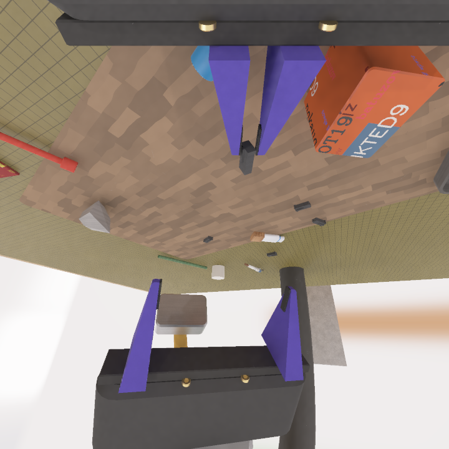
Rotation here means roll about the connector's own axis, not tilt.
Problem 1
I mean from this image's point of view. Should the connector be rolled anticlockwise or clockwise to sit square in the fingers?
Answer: clockwise
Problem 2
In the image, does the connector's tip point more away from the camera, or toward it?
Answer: away
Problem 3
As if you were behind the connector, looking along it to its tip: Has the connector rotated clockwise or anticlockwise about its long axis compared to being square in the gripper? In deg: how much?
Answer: 25° anticlockwise
